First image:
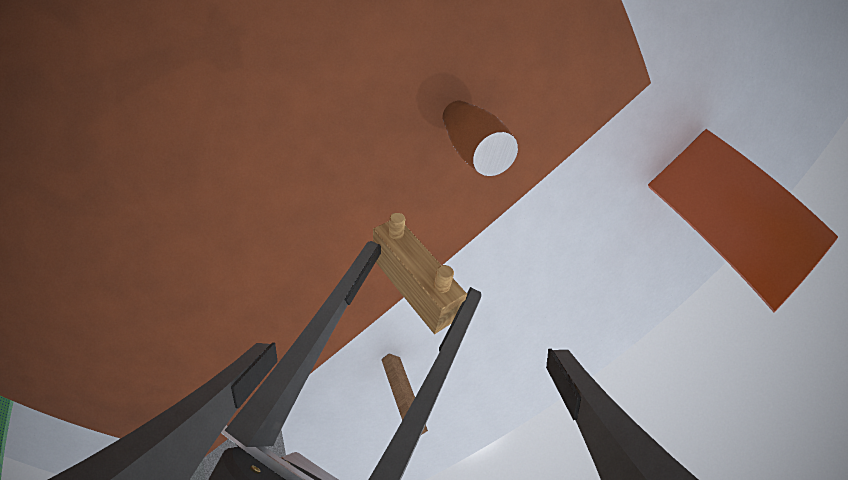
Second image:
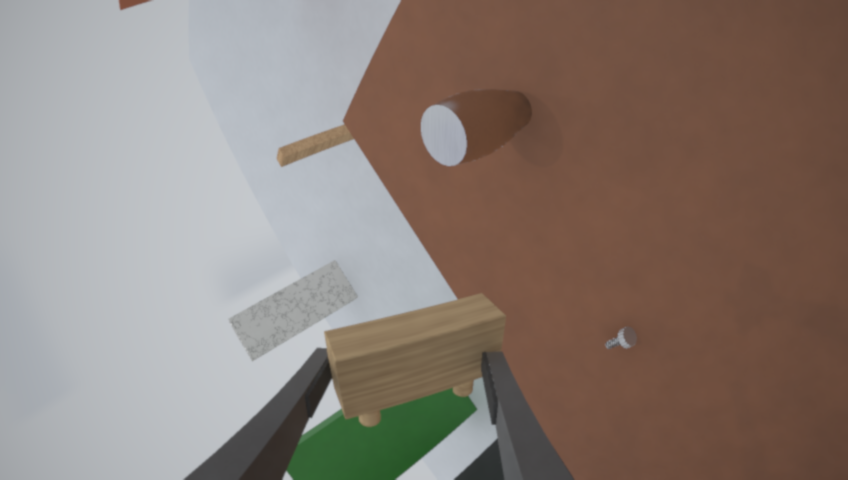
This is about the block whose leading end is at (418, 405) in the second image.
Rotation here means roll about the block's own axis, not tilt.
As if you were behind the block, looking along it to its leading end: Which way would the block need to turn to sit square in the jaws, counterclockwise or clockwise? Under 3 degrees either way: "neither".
Clockwise
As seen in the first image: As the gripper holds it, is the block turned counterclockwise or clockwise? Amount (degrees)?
Clockwise, 26 degrees
